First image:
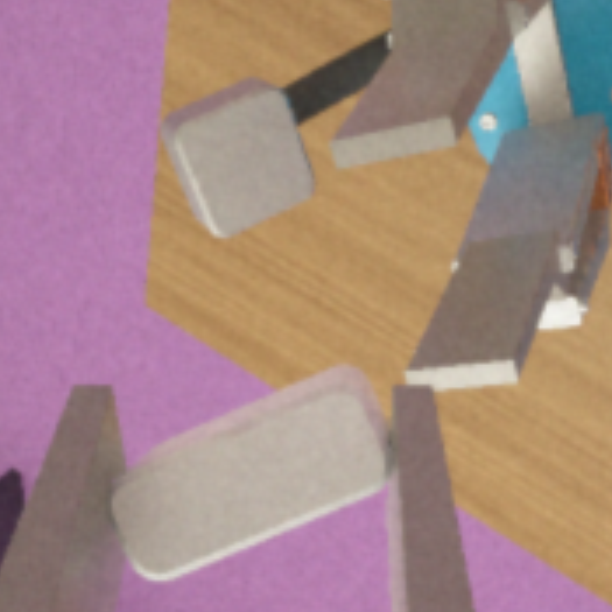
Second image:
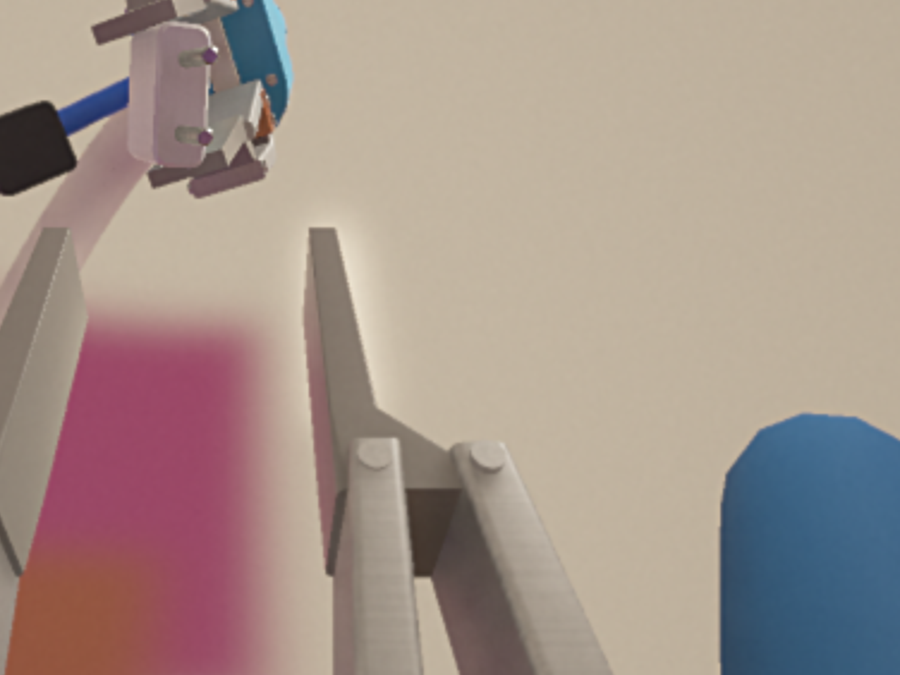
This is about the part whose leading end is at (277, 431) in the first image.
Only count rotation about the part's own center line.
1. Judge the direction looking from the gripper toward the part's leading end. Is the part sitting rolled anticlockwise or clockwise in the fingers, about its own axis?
Anticlockwise
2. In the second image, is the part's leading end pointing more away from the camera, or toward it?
Toward
